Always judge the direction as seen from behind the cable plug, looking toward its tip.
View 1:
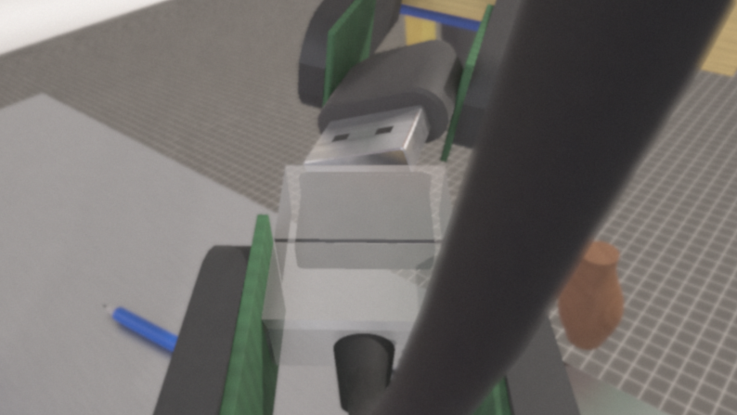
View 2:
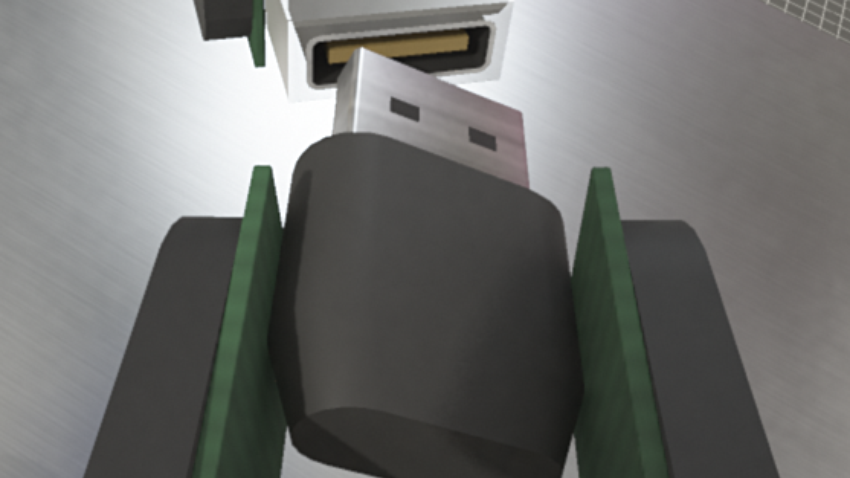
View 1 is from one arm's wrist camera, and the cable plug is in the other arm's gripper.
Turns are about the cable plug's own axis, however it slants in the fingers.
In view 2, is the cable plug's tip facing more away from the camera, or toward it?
away
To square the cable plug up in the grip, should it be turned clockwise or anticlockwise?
anticlockwise
